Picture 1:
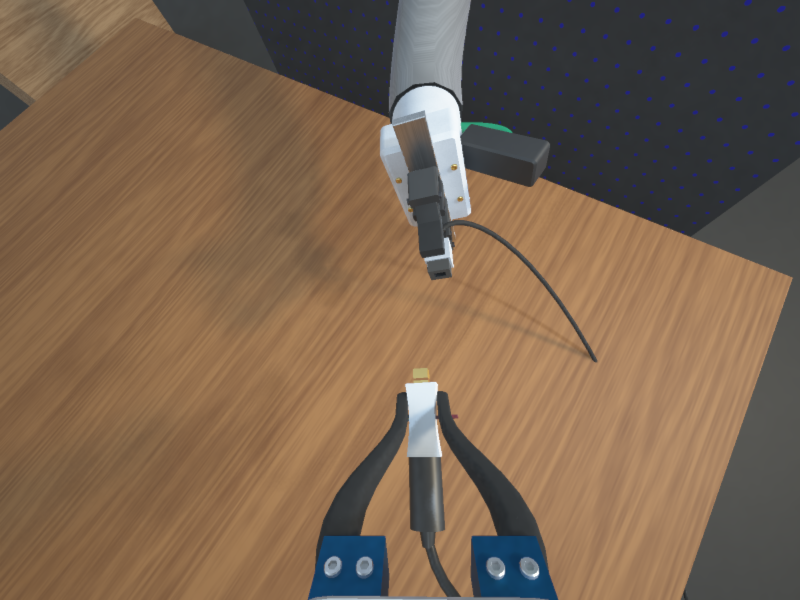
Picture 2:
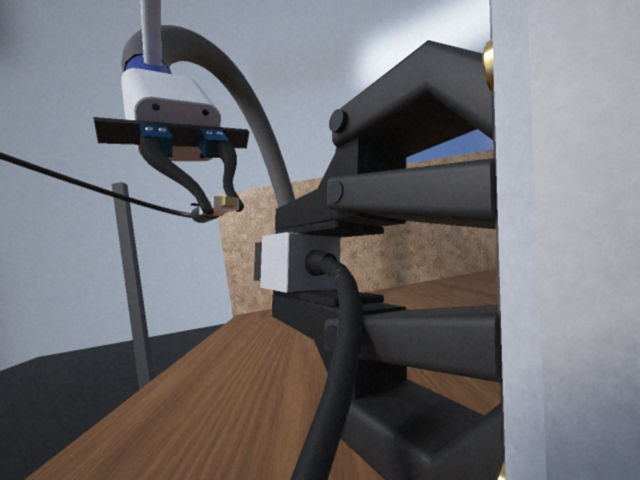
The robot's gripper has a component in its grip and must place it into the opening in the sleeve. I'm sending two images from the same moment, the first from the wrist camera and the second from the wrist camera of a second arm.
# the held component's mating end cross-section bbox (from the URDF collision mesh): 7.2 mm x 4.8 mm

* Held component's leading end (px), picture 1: (421, 369)
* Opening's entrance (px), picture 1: (440, 274)
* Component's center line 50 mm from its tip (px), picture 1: (425, 483)
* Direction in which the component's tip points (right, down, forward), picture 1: [-0.01, -0.90, 0.43]
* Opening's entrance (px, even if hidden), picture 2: (274, 261)
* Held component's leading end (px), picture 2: (230, 200)
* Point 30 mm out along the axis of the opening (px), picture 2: (241, 261)
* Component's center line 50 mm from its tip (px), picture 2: (207, 212)
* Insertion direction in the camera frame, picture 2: [0.60, -0.05, -0.80]
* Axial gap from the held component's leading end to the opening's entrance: 71.6 mm
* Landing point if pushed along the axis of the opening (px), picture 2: (297, 168)
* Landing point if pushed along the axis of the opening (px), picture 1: (416, 249)
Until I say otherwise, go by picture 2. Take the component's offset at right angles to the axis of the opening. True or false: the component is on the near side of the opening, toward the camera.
False
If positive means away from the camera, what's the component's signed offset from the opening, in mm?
+18.9 mm
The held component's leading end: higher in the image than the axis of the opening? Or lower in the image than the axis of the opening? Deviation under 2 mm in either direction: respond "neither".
Higher
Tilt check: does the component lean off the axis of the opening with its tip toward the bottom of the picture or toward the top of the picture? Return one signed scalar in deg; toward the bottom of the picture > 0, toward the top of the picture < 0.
0
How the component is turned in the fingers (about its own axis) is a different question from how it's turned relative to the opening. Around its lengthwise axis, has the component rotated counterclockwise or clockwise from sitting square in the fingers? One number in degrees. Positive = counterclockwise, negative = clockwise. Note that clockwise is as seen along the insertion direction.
+11
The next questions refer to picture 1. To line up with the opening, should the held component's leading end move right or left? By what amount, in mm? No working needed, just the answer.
Right, 14.2 mm
